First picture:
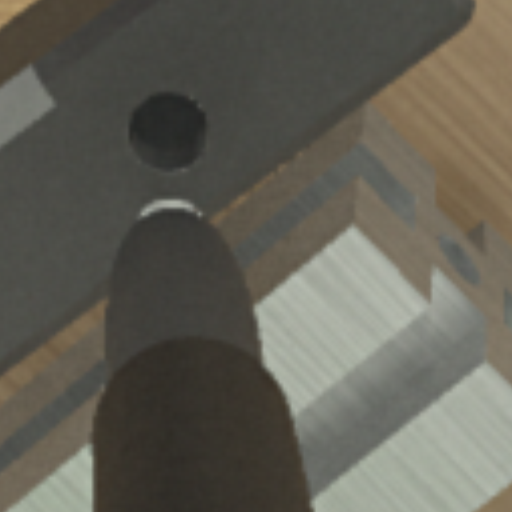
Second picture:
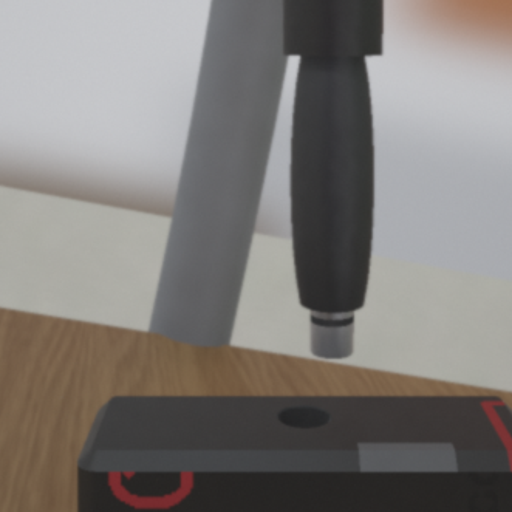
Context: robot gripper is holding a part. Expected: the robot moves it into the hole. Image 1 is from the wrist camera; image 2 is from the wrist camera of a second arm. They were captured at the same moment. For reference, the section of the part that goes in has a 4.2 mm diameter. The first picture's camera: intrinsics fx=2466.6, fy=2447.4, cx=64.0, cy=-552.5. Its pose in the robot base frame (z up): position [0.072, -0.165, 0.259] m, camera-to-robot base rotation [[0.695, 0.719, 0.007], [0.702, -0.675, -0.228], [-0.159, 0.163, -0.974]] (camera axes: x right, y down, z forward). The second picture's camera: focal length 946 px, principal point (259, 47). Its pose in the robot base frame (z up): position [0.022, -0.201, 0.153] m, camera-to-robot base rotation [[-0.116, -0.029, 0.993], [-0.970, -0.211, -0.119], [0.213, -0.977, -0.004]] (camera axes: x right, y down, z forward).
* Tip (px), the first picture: (170, 233)
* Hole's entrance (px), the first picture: (168, 132)
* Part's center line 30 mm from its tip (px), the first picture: (194, 449)
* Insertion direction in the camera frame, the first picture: [0.00, -0.01, 1.00]
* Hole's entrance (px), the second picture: (304, 416)
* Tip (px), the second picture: (331, 351)
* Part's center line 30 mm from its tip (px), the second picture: (332, 39)
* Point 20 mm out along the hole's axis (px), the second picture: (304, 201)
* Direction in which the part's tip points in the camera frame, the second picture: [0.00, 1.00, 0.03]
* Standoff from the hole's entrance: 5 mm
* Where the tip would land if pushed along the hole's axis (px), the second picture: (331, 401)
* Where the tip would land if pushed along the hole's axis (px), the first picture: (167, 206)

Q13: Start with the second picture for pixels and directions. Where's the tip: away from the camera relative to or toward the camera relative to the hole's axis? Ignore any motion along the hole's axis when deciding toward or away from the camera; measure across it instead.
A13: Away

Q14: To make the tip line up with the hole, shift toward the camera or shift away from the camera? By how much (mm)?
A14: Toward, 4 mm

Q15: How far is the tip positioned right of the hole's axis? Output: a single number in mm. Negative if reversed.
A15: 3

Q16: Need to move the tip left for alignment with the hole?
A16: Yes

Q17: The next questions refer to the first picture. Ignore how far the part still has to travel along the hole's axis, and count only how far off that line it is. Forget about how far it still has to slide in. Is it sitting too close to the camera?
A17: No
